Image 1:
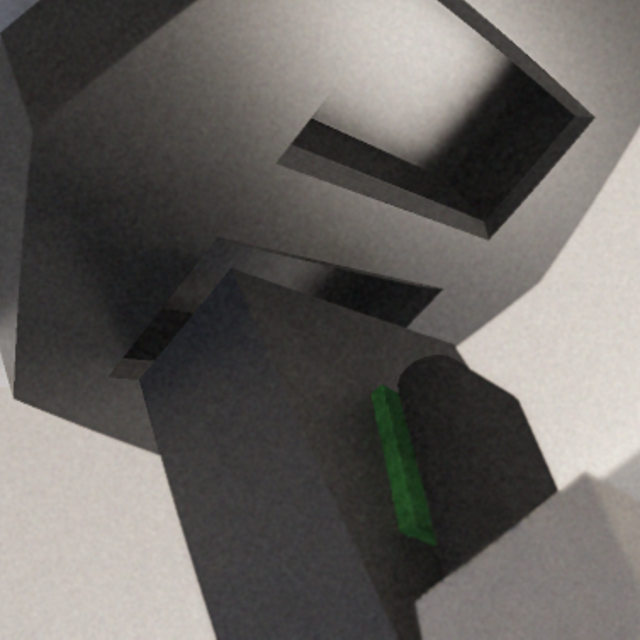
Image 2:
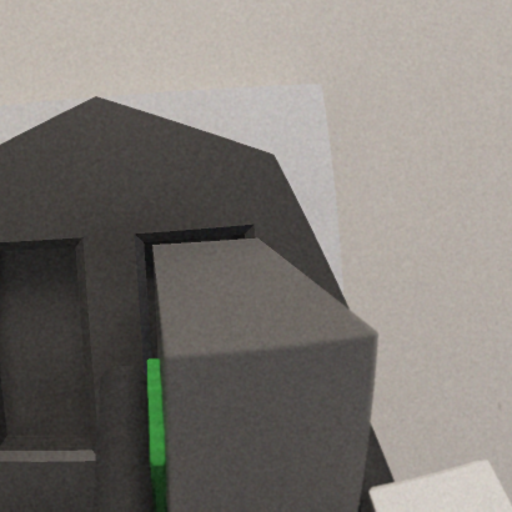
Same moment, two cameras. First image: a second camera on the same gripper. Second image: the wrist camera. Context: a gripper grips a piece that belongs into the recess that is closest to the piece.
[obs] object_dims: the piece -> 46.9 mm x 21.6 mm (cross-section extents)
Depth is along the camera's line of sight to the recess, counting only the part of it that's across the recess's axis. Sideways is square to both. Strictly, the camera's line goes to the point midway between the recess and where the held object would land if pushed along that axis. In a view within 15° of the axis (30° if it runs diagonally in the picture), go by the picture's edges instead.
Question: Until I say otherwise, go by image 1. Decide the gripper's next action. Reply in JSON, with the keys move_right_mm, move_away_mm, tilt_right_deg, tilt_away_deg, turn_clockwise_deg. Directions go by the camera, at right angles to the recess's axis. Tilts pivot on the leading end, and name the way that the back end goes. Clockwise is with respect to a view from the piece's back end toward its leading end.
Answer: {"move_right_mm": 0.4, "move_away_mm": -0.5, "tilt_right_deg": 4, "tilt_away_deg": 9, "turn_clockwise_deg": -1}

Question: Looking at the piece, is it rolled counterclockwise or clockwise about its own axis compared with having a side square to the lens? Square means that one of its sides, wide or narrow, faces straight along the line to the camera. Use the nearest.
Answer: Counterclockwise

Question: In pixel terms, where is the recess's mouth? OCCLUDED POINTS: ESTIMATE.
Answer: (296, 330)

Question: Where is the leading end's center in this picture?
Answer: (313, 362)

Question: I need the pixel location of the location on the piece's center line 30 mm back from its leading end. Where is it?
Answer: (399, 537)

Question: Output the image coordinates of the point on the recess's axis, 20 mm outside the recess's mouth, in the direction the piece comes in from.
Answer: (362, 438)

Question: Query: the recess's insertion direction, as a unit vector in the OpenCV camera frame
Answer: [-0.41, -0.63, 0.66]

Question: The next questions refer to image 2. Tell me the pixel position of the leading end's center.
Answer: (208, 349)

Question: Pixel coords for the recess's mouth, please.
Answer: (202, 345)

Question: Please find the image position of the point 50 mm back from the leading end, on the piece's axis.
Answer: (253, 488)

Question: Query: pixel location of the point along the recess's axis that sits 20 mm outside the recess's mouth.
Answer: (215, 366)

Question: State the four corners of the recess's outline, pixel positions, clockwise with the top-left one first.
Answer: (143, 242), (246, 233), (256, 439), (158, 449)

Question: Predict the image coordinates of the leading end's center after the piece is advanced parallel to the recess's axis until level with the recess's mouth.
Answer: (205, 344)

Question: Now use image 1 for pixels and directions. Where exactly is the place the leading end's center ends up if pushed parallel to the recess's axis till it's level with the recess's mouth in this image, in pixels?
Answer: (295, 333)

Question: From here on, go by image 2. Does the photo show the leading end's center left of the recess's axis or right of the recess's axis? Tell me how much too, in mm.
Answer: Right, 0.5 mm
